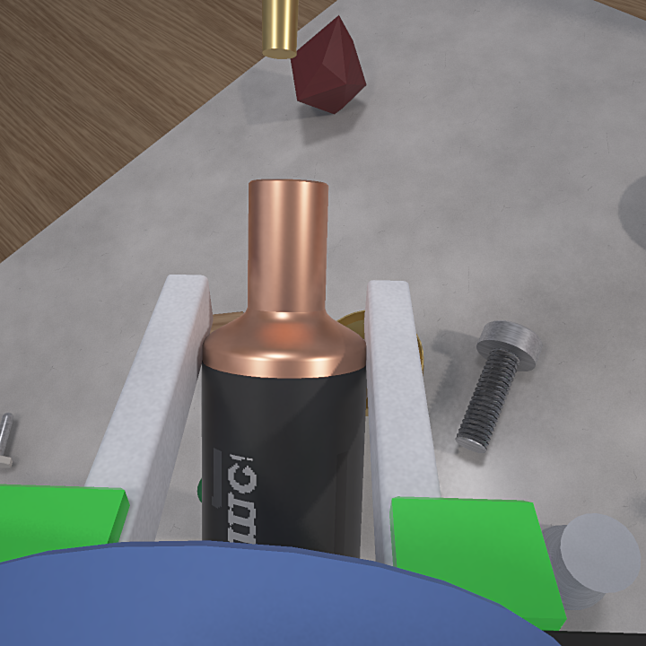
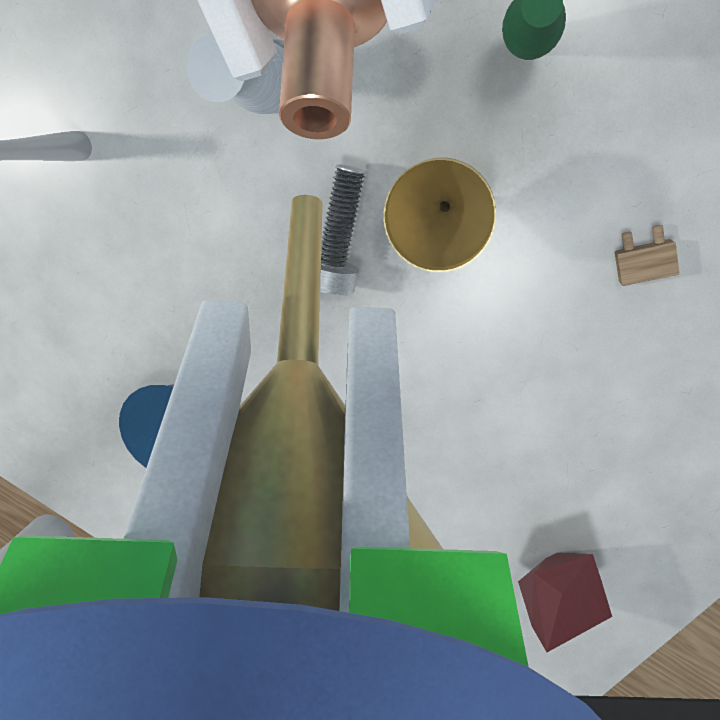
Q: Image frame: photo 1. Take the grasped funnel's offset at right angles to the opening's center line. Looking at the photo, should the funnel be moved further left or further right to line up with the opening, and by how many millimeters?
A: Further right, 2 mm

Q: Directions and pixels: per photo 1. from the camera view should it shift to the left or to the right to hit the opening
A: to the right

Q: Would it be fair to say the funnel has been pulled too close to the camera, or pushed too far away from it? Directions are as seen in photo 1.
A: pulled

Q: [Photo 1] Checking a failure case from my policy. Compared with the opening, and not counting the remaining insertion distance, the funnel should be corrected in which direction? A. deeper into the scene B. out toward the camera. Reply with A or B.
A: A

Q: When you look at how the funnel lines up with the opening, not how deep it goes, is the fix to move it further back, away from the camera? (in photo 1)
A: Yes
